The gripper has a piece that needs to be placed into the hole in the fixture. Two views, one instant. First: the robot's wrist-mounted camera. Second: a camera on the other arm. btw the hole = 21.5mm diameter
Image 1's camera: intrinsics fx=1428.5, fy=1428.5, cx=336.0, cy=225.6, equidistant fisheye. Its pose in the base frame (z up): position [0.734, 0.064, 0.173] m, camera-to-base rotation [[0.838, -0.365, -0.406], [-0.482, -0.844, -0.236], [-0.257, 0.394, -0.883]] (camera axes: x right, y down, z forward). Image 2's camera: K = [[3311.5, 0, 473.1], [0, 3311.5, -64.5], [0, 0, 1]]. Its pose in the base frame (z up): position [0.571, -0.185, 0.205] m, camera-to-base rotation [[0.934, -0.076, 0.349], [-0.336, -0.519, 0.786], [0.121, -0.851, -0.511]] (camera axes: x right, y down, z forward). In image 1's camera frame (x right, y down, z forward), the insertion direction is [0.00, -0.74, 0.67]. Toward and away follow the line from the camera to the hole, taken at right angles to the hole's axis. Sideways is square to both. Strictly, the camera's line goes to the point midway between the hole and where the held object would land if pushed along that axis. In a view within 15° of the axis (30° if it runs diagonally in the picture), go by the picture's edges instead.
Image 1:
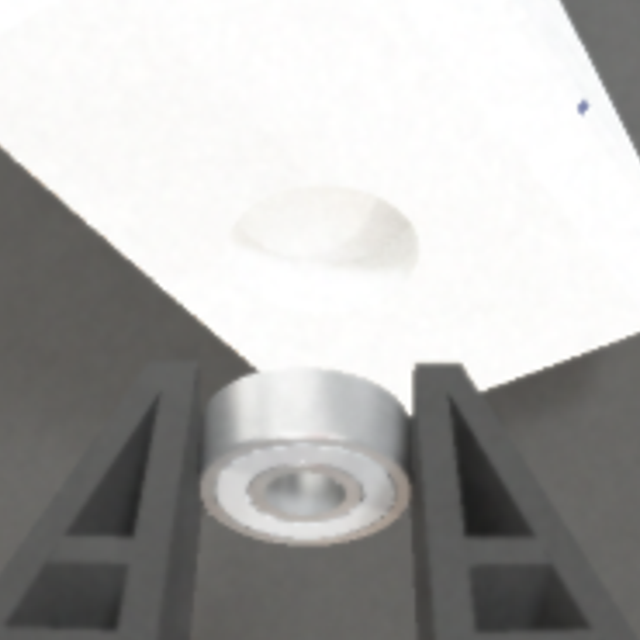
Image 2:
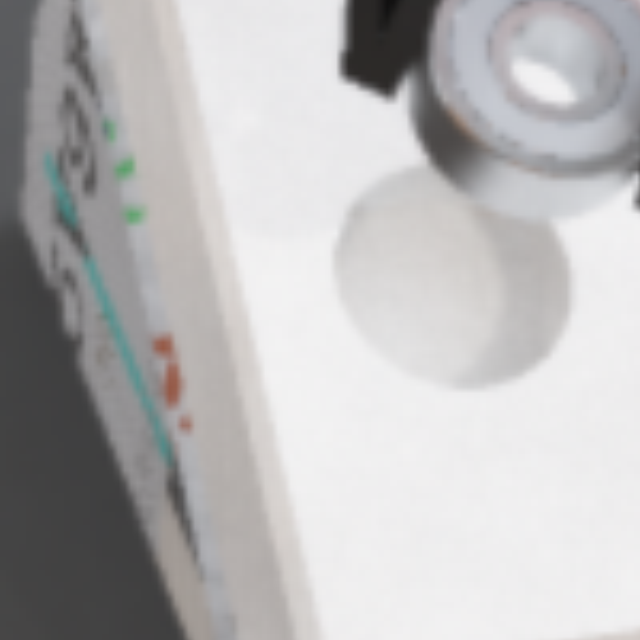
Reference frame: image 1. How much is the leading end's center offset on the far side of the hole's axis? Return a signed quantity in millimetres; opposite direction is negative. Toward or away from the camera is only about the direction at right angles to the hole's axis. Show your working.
Image 1: leading end at [306, 428], hole at [323, 251]
Image 2: leading end at [529, 104], hole at [454, 274]
Let g be the gap along the axis, d the offset away from image 1's camera, and s the offset to the right in image 1
s ≈ -1.6 mm
In image 1 it looks 17.5 mm out along the axis: 0.76 g + 0.65 d = 17.5
In image 2 it looks 14.7 mm out along the axis: 0.49 g - 0.86 d + 0.13 s = 14.7
Solving: g = 25.5 mm, d = -2.8 mm
Answer: -2.8

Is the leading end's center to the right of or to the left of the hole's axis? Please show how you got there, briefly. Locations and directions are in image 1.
Leading end at [306, 428], hole at [323, 251]
Gap along the axis ≈ 25.4 mm
Pushed straight in, it lands at [309, 235]
Its miss has a component of 14.7 px left
Scale that way ≈ 9.04 px/mm
Offset = 14.7 / 9.04 = 1.6 mm
Answer: left

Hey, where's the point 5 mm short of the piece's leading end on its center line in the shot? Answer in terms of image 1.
[305, 471]

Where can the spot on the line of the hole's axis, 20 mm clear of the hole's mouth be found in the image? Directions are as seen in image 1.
[322, 399]

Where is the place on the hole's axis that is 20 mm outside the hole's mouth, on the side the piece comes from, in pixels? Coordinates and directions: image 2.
[518, 169]

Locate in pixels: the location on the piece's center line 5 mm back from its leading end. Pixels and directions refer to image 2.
[547, 75]

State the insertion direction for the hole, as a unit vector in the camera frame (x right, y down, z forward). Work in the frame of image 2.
[-0.27, 0.51, 0.82]

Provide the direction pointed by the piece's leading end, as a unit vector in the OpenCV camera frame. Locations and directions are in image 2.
[-0.27, 0.51, 0.82]

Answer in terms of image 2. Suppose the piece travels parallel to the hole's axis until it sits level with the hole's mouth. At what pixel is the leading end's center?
[447, 241]

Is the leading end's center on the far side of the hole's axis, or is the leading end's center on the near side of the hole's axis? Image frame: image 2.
far side

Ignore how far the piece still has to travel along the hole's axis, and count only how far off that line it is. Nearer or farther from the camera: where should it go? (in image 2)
nearer
